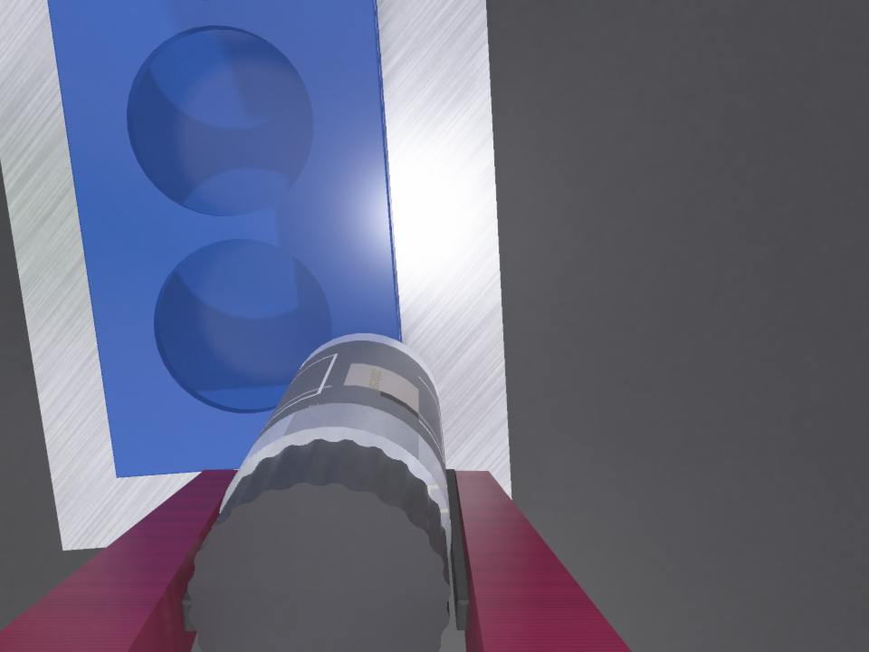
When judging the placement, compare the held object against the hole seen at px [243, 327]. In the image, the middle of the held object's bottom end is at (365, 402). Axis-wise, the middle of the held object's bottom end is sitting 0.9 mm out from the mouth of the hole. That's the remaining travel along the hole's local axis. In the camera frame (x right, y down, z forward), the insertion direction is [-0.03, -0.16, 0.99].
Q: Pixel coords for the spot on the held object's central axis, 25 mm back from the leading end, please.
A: (354, 450)

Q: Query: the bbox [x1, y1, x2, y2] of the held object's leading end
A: [302, 341, 428, 461]

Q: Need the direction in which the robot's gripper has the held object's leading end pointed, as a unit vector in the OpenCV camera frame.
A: [-0.02, -0.21, 0.98]

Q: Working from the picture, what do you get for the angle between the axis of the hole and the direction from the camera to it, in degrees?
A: 16

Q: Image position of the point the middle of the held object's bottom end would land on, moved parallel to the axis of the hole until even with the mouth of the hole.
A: (366, 401)

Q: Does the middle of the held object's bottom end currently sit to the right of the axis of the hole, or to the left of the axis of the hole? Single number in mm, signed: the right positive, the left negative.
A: +24

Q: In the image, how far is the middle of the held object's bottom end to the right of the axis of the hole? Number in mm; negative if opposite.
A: +24

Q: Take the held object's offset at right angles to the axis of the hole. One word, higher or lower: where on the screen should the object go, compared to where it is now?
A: higher

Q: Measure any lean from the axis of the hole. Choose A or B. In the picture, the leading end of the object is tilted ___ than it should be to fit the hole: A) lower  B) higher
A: B
